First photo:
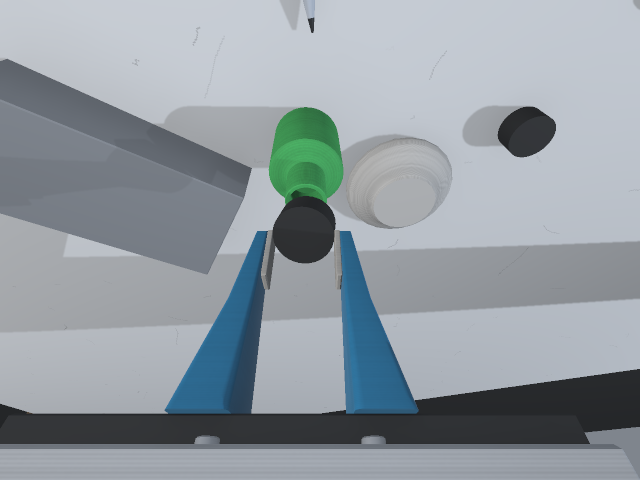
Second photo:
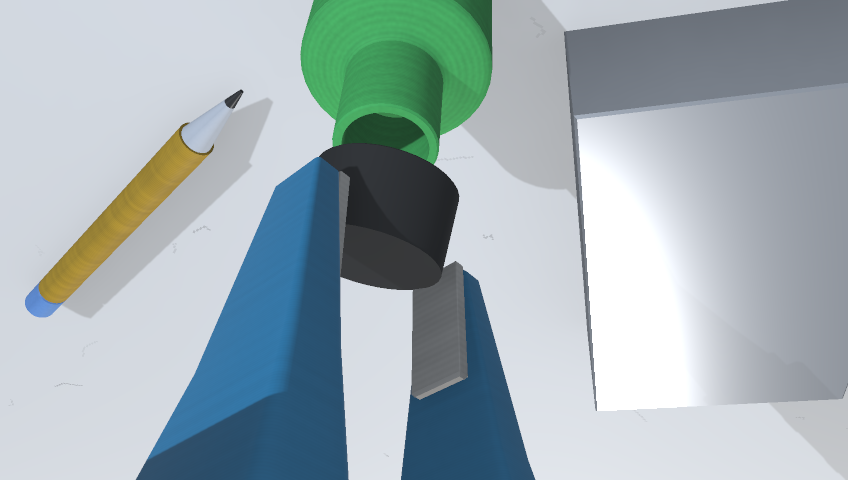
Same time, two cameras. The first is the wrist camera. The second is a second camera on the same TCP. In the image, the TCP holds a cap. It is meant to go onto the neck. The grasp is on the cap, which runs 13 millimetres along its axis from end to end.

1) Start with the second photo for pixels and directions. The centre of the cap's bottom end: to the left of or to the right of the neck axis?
right
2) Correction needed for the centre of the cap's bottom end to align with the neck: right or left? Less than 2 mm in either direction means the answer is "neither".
neither
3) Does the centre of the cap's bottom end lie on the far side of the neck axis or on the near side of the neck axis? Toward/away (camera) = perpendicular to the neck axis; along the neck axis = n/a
near side
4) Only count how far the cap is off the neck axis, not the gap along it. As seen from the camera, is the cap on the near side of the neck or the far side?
near
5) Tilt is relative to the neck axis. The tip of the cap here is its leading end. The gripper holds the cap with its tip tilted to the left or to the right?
The tip is tilted to the right.
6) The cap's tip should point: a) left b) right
a
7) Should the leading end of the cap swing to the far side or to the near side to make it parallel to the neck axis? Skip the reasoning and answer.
far side
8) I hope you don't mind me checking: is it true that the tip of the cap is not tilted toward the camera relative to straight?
No
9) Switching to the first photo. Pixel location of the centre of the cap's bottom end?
[307, 222]
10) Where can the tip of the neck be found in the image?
[305, 202]
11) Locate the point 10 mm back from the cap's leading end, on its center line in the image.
[304, 232]
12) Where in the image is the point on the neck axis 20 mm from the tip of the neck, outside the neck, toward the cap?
[305, 233]
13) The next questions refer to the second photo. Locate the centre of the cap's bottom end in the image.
[387, 182]
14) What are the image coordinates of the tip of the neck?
[385, 147]
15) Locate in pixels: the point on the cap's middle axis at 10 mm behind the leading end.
[371, 239]
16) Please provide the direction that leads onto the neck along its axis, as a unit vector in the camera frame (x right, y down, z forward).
[0.06, -0.74, 0.67]
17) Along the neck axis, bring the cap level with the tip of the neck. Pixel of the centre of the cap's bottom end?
[393, 137]
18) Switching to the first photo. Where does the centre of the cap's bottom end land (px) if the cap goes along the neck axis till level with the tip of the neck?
[307, 206]
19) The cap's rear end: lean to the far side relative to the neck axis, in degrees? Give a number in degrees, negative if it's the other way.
-19
